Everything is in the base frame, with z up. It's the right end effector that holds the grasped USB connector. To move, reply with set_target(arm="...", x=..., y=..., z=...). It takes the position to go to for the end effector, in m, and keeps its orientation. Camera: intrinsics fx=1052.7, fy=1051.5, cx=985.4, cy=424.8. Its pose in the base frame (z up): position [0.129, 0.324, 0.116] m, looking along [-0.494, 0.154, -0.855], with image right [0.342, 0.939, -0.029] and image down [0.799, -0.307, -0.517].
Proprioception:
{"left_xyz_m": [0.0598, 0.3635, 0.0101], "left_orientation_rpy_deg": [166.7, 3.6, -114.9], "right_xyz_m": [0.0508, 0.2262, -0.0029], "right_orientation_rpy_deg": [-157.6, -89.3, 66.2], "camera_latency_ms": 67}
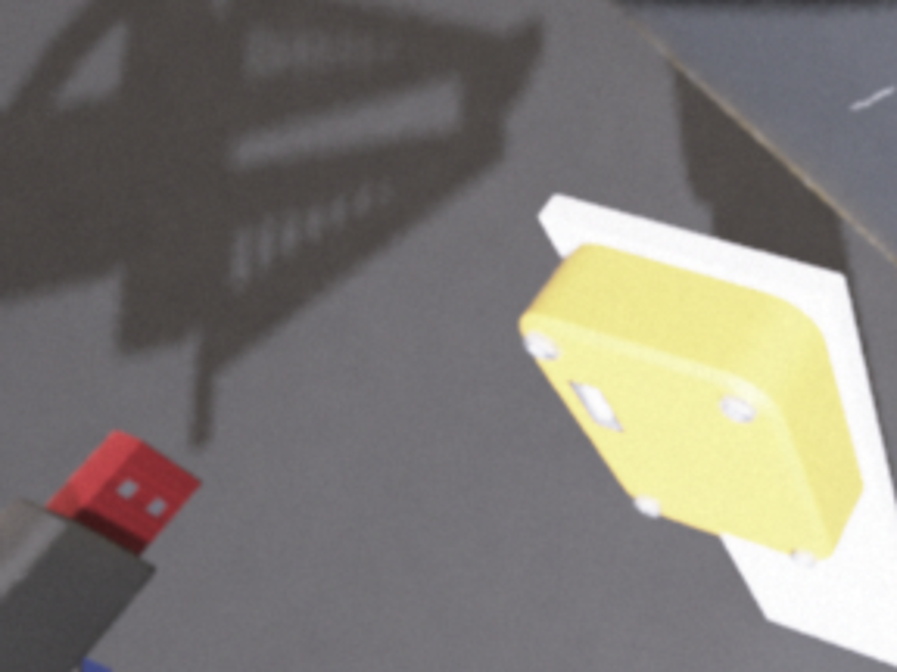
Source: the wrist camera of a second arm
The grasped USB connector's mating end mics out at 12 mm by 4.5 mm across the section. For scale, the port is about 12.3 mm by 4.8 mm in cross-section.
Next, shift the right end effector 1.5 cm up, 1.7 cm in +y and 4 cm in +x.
set_target(arm="right", x=0.0908, y=0.2432, z=0.0121)

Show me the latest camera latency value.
67 ms
